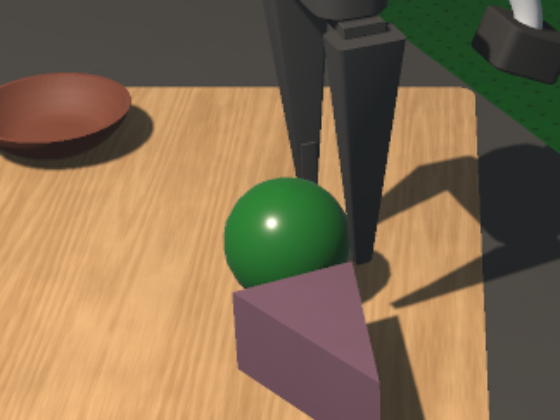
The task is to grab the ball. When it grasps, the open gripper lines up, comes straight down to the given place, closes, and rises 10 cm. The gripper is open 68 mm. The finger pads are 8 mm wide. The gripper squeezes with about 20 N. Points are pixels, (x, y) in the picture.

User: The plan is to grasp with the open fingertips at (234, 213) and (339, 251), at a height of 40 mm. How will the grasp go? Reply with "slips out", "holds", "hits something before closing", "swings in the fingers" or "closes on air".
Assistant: holds
